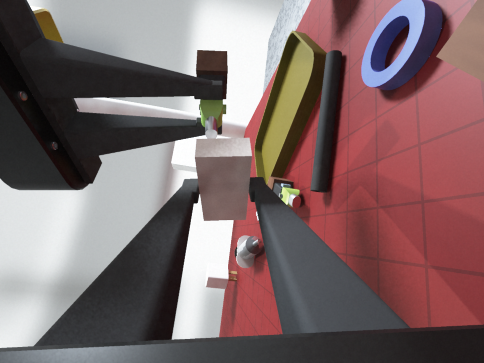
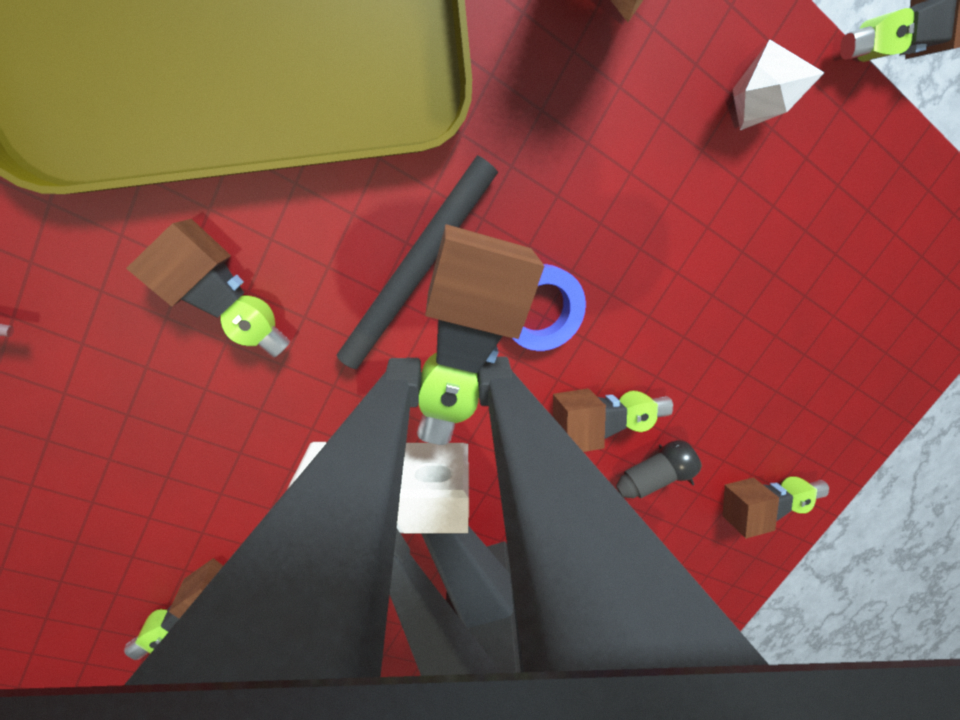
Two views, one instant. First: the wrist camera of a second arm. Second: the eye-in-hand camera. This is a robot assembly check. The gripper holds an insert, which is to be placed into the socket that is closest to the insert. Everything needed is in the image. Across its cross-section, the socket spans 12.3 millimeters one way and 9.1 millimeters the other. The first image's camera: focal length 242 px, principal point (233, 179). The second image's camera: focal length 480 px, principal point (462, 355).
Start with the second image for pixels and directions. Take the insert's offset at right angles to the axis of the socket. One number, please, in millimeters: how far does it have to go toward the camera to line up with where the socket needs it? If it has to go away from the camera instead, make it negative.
-2.9 mm
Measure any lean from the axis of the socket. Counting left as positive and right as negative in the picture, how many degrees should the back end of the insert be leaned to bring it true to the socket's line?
16°
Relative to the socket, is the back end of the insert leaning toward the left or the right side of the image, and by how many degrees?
Toward the right side, 16 degrees
